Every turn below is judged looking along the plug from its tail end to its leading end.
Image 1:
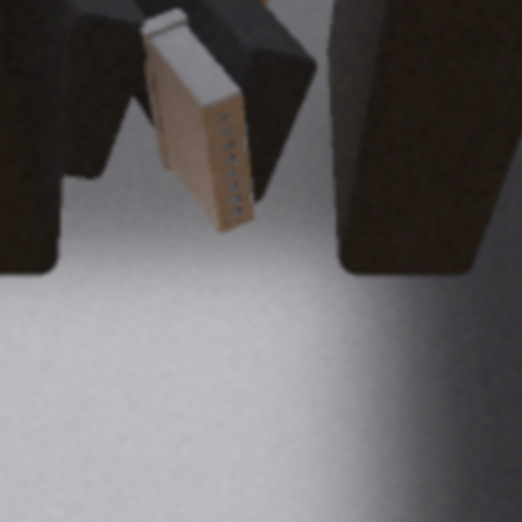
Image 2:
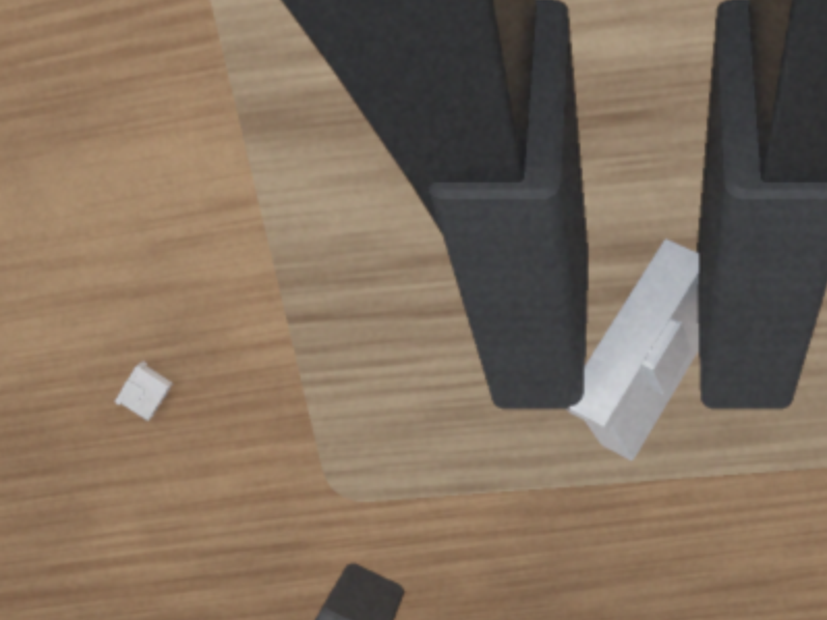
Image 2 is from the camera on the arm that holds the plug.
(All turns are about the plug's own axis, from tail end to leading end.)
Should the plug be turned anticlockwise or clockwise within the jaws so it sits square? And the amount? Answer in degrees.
anticlockwise, 31°
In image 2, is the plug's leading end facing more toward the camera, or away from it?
away
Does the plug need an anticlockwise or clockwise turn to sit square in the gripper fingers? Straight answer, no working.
anticlockwise
